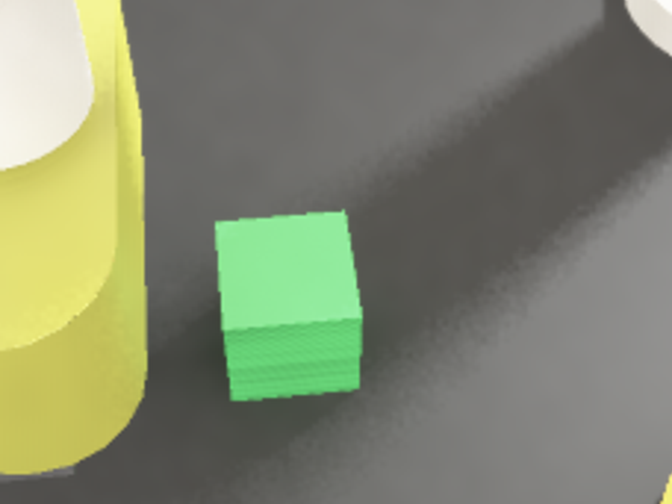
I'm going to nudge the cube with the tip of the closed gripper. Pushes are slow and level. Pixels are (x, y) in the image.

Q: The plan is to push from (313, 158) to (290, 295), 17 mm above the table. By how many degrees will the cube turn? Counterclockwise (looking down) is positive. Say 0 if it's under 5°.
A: 0
